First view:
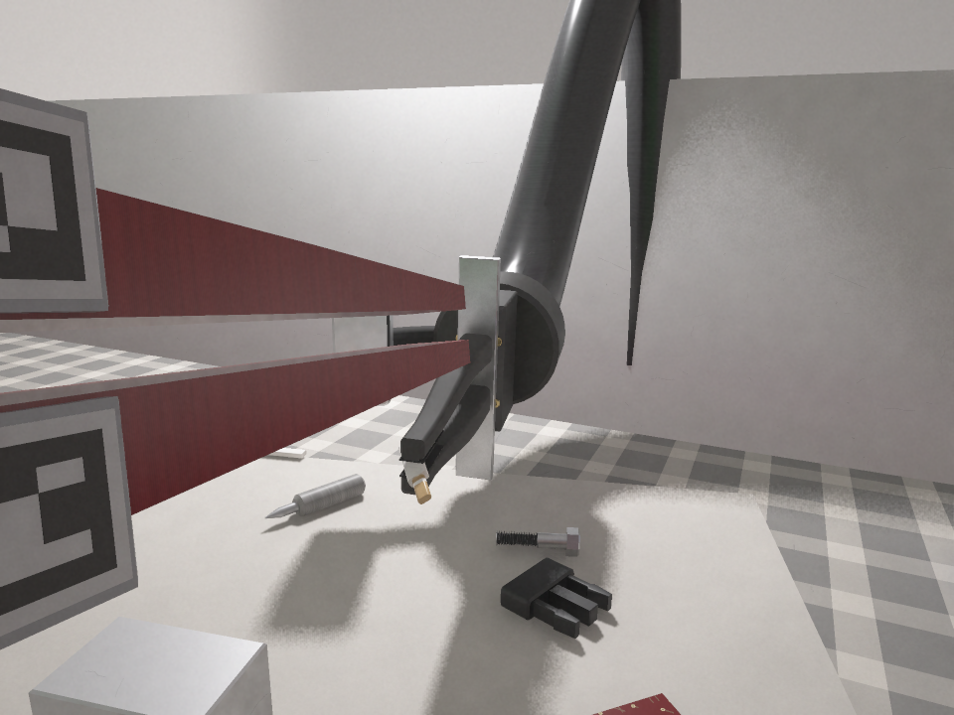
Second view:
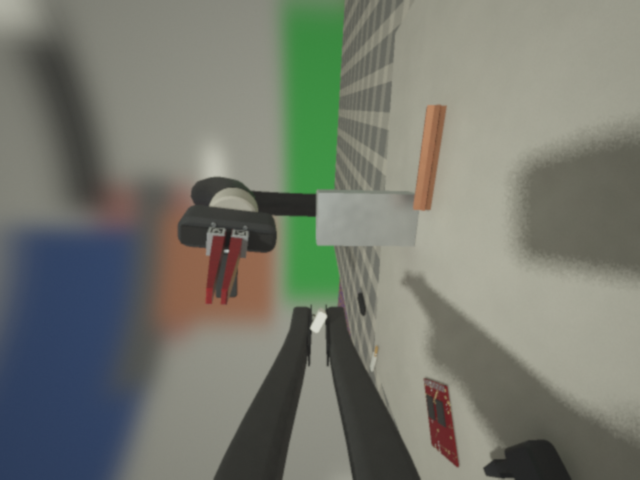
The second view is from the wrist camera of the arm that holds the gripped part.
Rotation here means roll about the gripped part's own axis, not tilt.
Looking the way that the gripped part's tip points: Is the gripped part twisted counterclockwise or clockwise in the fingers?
Clockwise

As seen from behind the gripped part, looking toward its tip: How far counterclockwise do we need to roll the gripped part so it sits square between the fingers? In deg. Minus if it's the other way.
+30

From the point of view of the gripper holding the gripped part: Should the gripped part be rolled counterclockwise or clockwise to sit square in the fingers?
Counterclockwise

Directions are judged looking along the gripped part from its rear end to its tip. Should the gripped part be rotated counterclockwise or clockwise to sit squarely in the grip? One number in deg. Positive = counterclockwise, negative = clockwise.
+30
